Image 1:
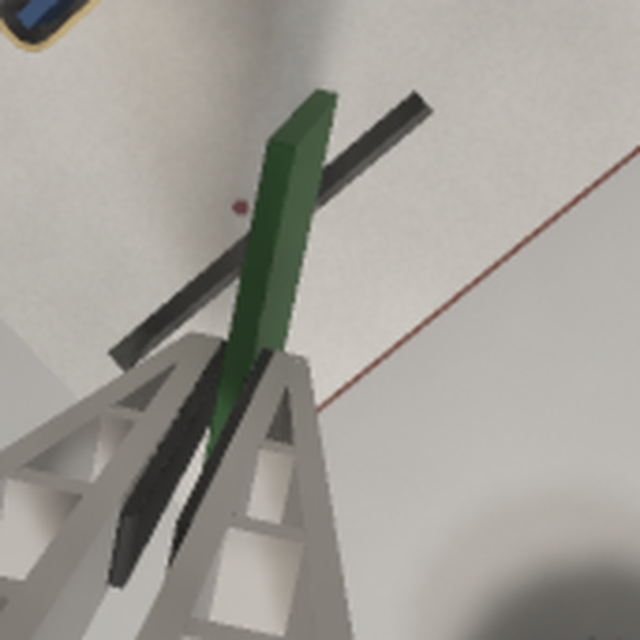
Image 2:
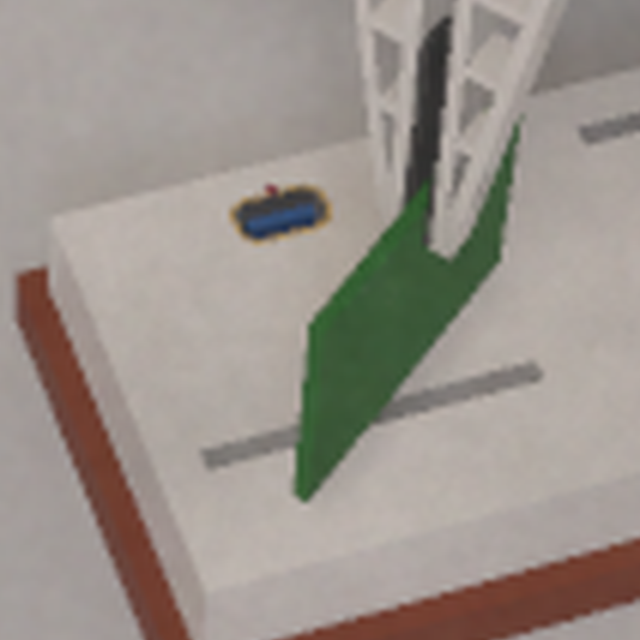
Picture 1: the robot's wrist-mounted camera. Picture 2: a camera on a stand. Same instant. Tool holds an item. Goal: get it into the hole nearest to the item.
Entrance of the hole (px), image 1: x=266, y=235
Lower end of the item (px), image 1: x=282, y=309
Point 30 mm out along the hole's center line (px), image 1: x=227, y=294
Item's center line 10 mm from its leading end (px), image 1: x=270, y=333
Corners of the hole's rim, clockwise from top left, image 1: x=106, y=352, x=415, y=89, x=434, y=112, x=125, y=373
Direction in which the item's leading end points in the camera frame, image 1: [0.00, -0.28, 0.96]
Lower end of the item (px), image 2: x=398, y=376
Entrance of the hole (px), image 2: x=373, y=414
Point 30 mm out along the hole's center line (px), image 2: x=388, y=289
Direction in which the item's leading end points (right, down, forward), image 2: [-0.03, 0.69, 0.73]
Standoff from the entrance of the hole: 17.8 mm
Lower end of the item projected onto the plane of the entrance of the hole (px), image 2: x=389, y=449
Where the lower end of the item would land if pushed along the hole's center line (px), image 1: x=300, y=273

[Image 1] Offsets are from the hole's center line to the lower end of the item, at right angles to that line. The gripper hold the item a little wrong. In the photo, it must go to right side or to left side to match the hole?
Left side

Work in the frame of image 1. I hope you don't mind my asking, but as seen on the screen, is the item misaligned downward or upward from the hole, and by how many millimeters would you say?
Downward, 4.8 mm

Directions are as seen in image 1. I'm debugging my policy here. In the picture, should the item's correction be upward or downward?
Upward

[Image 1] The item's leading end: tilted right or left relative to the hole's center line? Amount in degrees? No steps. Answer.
0°

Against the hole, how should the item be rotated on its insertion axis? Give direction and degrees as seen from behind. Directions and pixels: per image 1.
Clockwise 37°

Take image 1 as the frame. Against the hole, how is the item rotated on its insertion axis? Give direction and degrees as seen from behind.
Anticlockwise 37°
